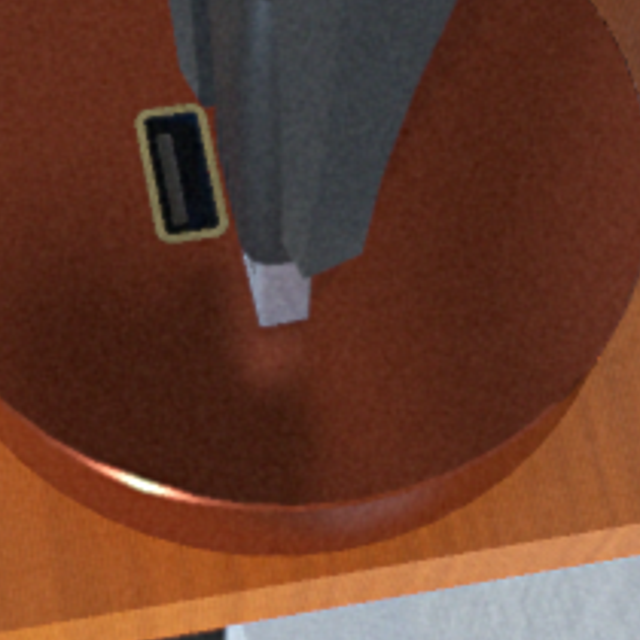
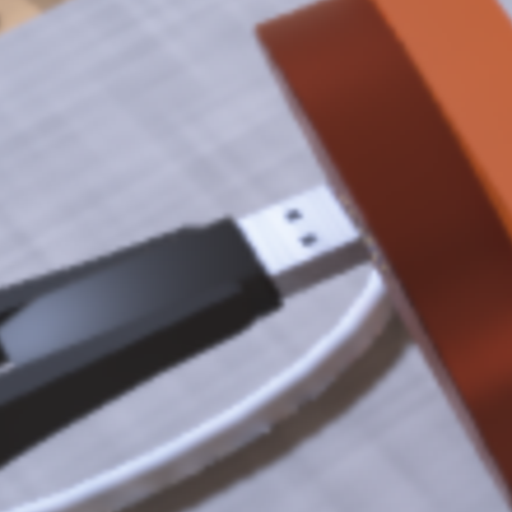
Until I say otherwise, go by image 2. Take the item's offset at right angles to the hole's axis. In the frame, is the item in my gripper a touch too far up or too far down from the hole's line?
up
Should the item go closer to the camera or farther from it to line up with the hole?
Closer
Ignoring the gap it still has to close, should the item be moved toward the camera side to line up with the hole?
Yes
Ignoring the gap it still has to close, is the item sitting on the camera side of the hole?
No
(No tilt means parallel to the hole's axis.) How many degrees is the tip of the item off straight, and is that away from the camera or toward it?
3°, away from the camera
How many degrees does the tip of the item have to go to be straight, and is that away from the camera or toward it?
3°, toward the camera
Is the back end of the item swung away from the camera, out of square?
No
